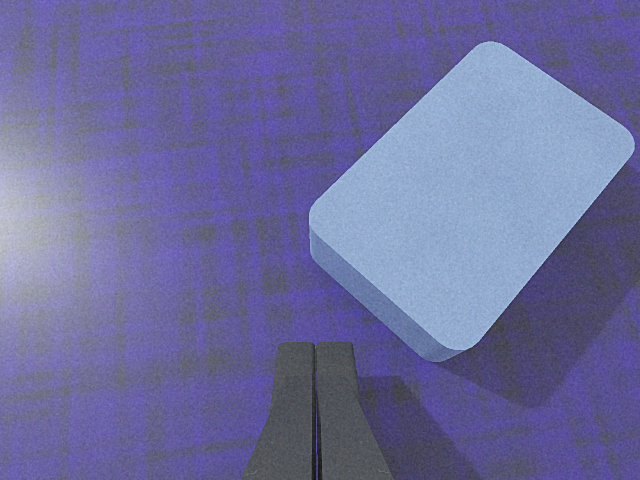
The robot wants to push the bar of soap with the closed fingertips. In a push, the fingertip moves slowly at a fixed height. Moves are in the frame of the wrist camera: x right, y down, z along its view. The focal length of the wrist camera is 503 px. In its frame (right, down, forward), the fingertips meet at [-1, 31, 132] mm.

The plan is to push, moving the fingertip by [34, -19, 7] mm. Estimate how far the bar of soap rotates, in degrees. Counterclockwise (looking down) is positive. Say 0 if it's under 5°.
15

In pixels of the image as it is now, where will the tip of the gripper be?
[440, 284]

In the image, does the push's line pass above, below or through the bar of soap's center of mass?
Below it

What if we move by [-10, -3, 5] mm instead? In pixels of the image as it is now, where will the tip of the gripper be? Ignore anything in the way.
[280, 342]

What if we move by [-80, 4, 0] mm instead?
[10, 374]
